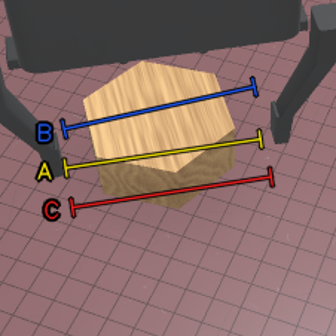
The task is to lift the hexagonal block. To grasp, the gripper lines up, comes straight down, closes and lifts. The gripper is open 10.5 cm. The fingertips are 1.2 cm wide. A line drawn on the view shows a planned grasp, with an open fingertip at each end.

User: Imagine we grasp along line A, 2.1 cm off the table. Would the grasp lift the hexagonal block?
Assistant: Yes.
